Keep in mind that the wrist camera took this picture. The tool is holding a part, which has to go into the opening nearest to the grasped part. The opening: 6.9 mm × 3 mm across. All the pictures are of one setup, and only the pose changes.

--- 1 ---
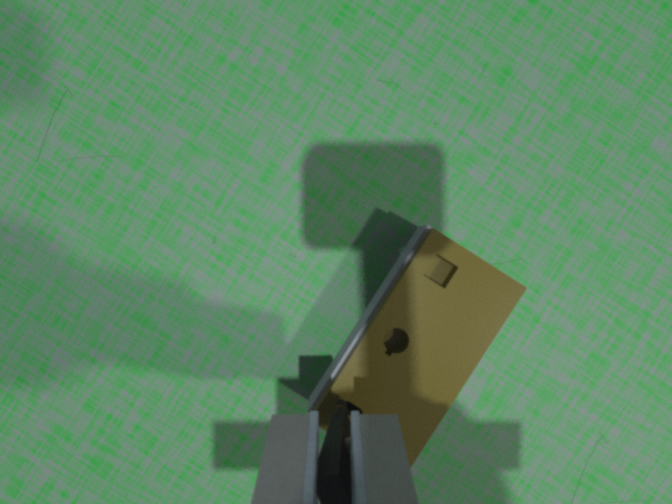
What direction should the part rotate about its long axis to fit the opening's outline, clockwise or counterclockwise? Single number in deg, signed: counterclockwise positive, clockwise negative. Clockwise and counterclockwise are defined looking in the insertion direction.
38

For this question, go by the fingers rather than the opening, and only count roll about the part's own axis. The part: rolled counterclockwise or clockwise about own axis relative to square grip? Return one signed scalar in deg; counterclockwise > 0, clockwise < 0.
20

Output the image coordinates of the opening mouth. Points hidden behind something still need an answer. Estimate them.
(351, 409)

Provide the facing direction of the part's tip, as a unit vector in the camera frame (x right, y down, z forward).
[0.10, -0.17, 0.98]

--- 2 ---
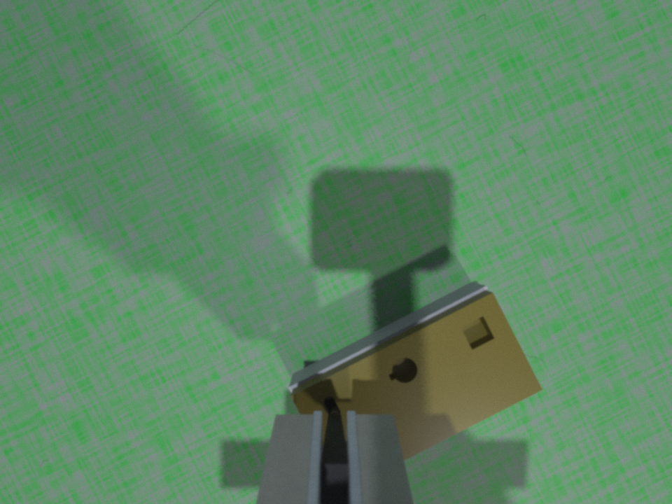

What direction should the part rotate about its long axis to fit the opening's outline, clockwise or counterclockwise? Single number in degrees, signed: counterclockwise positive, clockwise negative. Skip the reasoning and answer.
27

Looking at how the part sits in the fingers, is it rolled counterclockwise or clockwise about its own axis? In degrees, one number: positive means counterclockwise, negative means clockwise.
0

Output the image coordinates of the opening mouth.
(332, 407)

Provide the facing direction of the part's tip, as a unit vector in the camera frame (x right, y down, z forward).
[0.00, -0.02, 1.00]

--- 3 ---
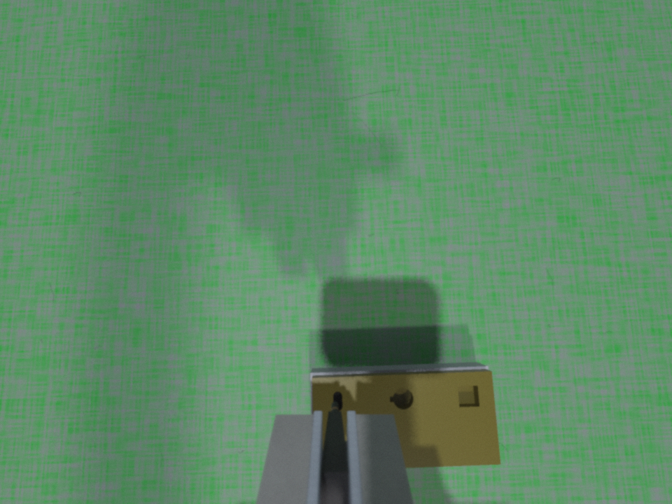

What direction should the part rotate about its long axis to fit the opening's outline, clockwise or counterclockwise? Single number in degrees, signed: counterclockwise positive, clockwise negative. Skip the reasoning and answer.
2

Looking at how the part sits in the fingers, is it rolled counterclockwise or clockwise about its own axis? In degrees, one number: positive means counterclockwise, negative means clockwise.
0

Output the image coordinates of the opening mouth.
(337, 401)

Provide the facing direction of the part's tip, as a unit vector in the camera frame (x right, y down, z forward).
[0.00, -0.11, 0.99]

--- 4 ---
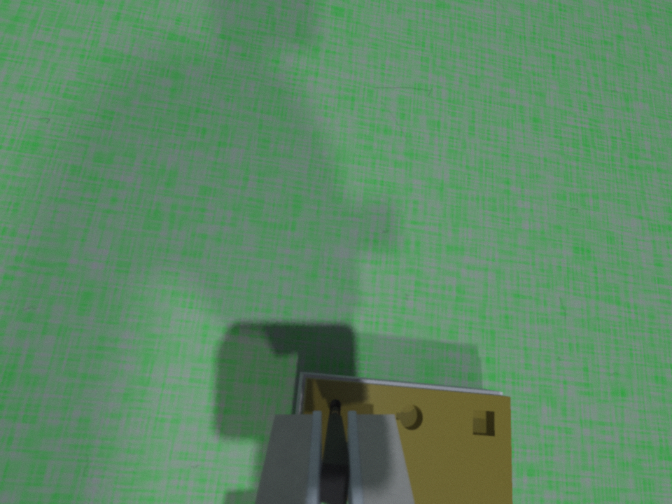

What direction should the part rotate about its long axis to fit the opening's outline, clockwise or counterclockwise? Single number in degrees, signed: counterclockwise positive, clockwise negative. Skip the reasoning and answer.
0

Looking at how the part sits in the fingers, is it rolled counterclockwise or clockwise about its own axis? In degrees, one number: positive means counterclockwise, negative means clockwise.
-6

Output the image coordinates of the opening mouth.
(335, 411)

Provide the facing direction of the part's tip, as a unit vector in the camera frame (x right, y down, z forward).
[0.00, -0.02, 1.00]

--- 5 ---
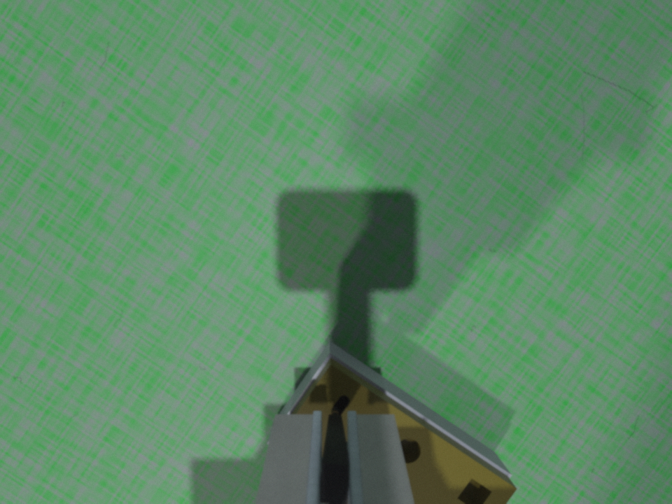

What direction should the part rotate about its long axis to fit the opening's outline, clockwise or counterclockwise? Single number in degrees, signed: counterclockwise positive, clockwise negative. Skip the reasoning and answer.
-29

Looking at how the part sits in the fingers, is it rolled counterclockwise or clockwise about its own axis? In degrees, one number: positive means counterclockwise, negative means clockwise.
-5

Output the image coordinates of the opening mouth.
(340, 406)

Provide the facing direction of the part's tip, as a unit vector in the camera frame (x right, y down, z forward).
[0.00, -0.02, 1.00]
